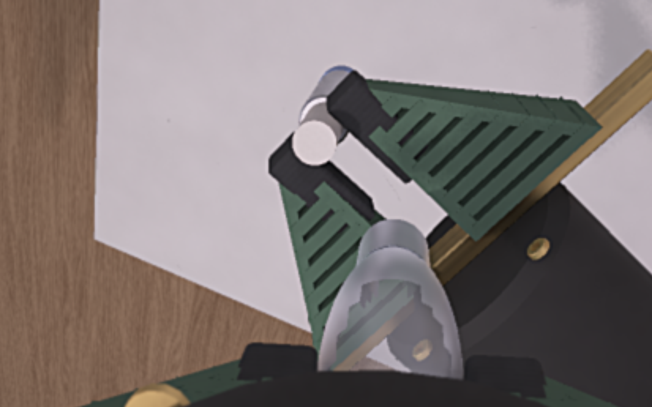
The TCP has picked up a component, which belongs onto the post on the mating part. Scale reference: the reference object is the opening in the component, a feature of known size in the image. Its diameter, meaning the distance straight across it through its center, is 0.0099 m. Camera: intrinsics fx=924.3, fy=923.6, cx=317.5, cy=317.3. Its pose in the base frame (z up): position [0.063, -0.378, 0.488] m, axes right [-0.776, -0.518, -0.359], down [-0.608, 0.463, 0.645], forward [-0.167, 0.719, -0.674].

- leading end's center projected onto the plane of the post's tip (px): (393,244)

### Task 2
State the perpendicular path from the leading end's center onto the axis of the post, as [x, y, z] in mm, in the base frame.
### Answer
[26.6, -5.3, -2.6]

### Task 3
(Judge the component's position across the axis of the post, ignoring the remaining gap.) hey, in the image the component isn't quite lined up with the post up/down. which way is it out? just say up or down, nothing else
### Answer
down

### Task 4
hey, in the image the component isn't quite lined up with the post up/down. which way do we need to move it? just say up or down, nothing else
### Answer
up
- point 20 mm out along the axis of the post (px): (304,164)

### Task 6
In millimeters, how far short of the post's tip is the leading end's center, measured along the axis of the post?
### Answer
Hard to tell from nearly end-on: about 1 to 22 mm. A side view would help.
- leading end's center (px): (393,252)
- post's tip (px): (314,143)
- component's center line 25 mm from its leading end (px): (392,286)

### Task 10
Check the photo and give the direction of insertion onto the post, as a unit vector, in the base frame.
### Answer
[0.00, 0.44, -0.90]

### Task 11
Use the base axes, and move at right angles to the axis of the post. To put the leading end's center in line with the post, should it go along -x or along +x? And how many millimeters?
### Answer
26.6 mm +x
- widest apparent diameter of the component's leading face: 69 px
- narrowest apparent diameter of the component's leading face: 67 px

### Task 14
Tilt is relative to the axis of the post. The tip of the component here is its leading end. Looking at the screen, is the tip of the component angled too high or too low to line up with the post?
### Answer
Too low

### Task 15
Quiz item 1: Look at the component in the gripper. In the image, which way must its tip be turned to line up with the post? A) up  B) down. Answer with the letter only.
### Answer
A
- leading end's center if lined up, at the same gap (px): (311,149)
